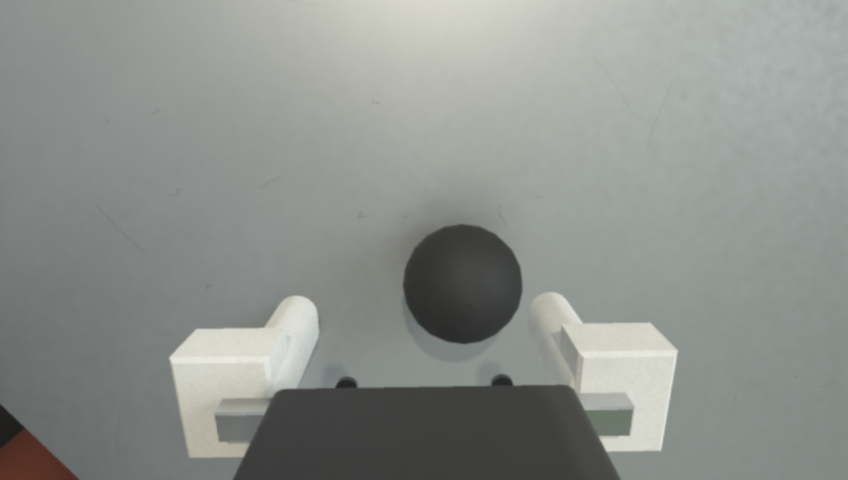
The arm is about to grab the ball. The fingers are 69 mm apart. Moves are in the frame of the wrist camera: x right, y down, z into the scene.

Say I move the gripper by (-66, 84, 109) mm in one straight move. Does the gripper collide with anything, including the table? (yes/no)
no

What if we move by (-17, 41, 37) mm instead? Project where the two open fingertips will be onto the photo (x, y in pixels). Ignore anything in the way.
(297, 405) and (465, 402)

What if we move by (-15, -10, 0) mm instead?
(275, 288) and (483, 285)

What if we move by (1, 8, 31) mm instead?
(339, 326) and (513, 324)

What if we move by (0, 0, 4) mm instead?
(322, 317) and (524, 314)

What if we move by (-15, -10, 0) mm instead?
(274, 290) and (482, 287)

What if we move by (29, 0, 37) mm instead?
(410, 304) and (578, 302)

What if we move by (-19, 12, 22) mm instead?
(283, 341) and (465, 339)

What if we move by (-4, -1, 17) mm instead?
(319, 308) and (507, 305)
